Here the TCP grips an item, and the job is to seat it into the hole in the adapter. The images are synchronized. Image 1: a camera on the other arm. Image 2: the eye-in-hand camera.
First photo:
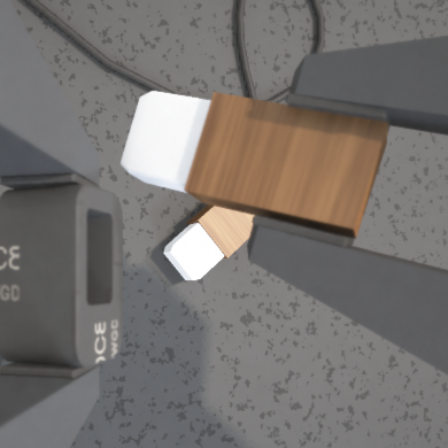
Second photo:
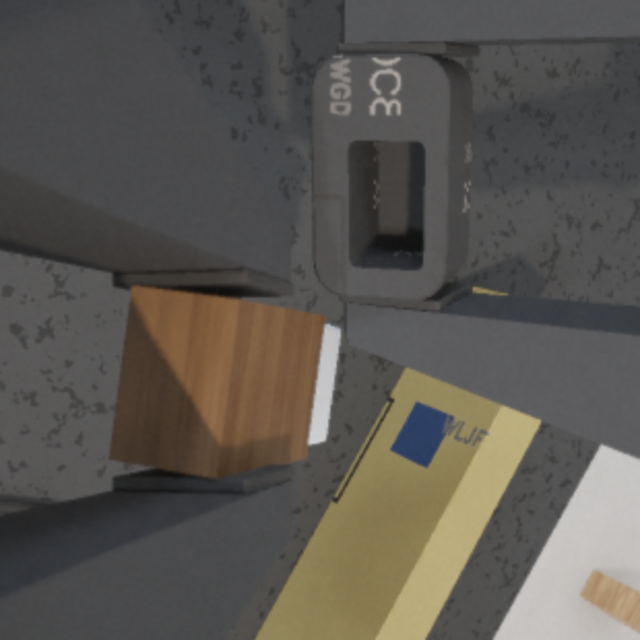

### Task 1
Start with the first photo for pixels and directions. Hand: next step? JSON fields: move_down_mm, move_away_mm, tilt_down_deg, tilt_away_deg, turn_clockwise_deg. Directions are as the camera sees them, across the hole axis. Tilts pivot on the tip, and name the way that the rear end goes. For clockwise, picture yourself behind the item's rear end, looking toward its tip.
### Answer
{"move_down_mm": 28.4, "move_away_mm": -18.7, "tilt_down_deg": -16, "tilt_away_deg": 6, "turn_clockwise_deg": -4}
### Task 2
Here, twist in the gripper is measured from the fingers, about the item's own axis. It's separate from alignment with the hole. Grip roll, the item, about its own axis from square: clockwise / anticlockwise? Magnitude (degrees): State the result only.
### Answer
clockwise, 9°
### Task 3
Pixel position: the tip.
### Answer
(138, 136)
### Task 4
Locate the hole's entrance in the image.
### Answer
(100, 257)
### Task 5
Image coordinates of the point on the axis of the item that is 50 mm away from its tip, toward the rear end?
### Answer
(340, 178)
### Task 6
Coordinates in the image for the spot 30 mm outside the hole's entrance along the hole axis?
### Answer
(227, 256)
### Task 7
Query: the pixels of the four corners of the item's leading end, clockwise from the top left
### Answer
(140, 95), (156, 110), (137, 174), (119, 164)
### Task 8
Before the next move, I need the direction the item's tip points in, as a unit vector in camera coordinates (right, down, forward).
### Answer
[-0.87, -0.29, 0.41]
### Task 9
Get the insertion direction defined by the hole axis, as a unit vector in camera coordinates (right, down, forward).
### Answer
[-0.93, 0.00, 0.38]
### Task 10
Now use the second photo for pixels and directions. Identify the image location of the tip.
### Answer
(305, 380)
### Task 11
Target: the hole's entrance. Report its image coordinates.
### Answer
(386, 206)
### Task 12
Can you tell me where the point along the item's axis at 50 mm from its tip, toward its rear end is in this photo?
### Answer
(194, 380)
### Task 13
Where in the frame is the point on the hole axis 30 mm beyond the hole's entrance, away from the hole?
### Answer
(329, 230)
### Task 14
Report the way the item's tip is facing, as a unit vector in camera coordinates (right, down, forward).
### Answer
[0.22, 0.01, 0.98]
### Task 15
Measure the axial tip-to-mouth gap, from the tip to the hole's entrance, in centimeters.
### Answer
0.41 cm
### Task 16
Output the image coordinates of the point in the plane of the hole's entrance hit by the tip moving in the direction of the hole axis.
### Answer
(313, 374)
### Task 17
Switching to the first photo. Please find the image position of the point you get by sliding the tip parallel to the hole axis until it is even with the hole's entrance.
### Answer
(123, 138)
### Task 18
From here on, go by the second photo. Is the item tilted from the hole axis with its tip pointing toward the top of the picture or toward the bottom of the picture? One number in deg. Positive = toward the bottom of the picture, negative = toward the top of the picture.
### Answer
+17
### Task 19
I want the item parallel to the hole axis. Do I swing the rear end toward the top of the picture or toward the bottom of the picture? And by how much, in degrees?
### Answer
down, 17°
